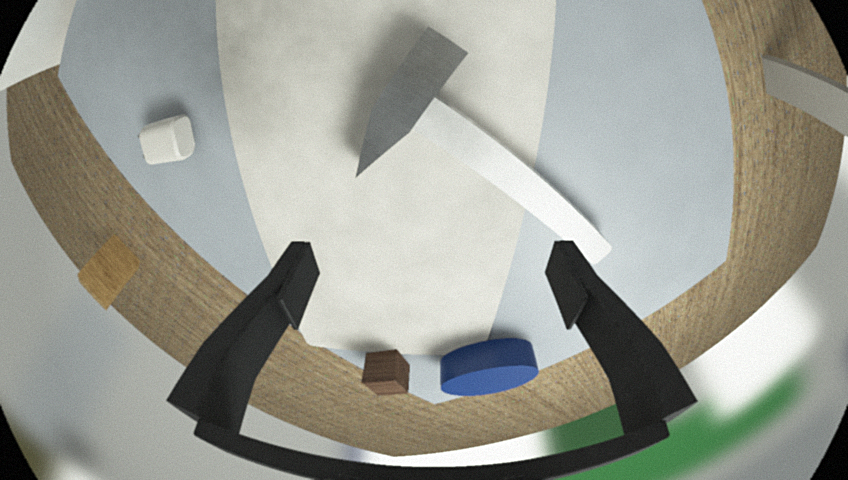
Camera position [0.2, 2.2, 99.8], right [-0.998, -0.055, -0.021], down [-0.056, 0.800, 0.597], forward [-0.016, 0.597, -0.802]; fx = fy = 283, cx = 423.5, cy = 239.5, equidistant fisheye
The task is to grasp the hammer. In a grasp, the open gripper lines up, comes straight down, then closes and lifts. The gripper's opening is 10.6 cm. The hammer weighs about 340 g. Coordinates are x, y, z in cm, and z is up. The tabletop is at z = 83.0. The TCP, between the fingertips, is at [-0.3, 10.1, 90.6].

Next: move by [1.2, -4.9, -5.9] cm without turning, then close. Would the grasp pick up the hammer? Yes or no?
Yes
